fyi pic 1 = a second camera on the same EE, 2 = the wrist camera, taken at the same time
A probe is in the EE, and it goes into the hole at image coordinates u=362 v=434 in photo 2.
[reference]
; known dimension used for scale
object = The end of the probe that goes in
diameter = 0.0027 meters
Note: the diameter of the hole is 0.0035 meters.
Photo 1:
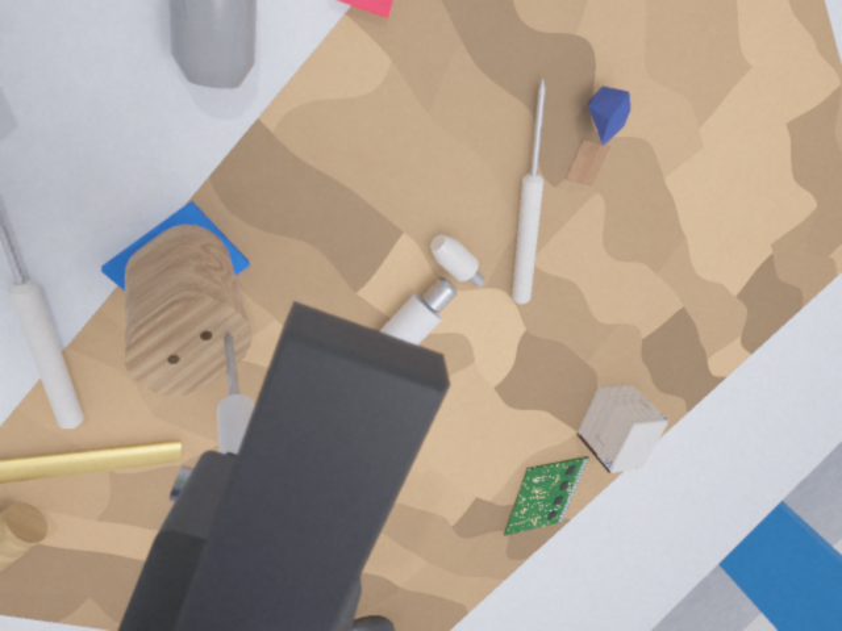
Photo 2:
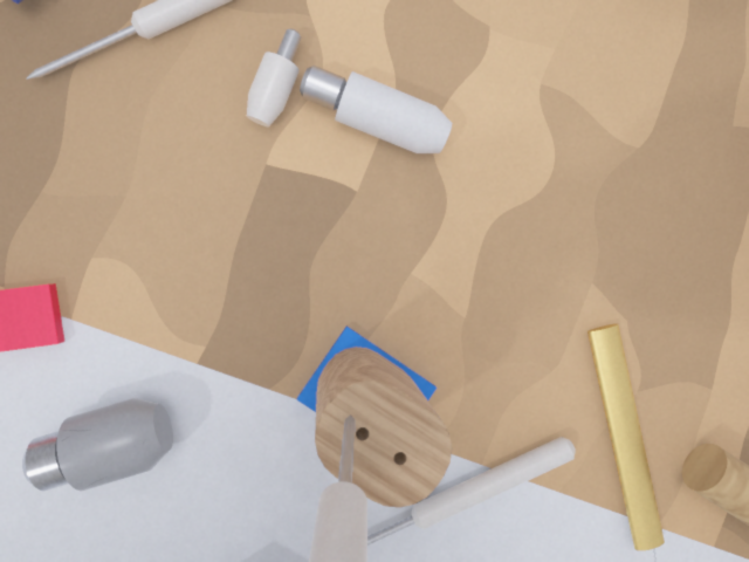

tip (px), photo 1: (227, 331)
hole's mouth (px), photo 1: (206, 335)
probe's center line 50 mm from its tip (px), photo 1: (239, 435)
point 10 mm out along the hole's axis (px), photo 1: (209, 355)
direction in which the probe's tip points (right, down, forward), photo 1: [-0.32, -0.43, 0.84]
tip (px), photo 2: (350, 415)
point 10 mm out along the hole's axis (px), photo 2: (365, 448)
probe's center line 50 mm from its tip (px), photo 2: (340, 540)
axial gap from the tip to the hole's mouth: 1 mm
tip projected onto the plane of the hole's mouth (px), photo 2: (350, 414)
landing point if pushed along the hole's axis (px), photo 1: (227, 329)
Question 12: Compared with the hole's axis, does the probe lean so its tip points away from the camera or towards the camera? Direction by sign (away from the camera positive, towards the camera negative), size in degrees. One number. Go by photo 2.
-5
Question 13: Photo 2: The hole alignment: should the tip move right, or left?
right
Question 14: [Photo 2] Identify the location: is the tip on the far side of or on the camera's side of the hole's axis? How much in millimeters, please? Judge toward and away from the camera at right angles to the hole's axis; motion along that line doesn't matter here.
camera's side, 6 mm
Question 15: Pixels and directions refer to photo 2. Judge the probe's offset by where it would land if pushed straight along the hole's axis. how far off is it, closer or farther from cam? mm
closer, 6 mm
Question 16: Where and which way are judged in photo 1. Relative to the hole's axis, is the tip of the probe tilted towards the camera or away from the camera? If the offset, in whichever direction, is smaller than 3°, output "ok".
away
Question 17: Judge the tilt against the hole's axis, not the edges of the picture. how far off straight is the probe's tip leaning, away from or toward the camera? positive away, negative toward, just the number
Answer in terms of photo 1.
+7°
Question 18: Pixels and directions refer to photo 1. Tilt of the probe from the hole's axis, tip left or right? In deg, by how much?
right, 3°
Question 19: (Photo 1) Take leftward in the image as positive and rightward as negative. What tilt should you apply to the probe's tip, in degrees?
3°
